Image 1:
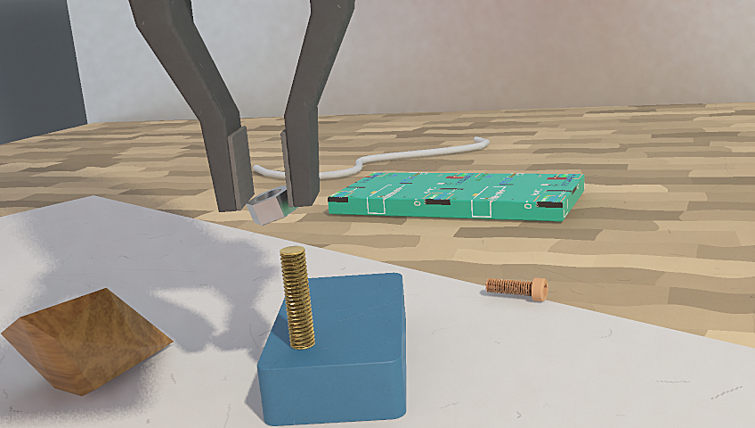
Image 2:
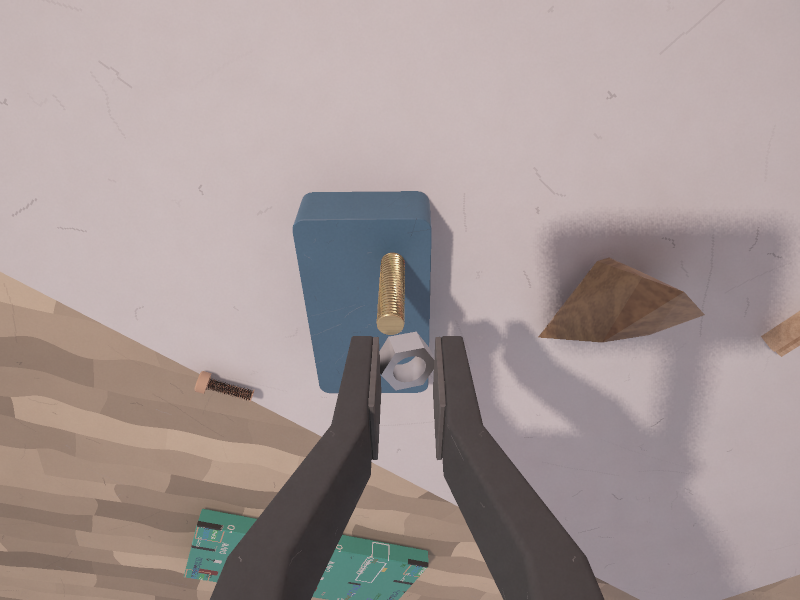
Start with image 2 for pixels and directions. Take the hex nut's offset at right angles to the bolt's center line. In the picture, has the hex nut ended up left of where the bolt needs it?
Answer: No
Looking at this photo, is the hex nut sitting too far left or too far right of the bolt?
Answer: It's sitting too far right.
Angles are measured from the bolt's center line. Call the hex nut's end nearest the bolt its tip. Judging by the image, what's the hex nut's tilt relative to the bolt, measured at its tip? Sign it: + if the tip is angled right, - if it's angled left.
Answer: -16°
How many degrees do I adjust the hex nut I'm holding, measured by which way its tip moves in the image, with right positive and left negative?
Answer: 16°
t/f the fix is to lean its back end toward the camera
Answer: false
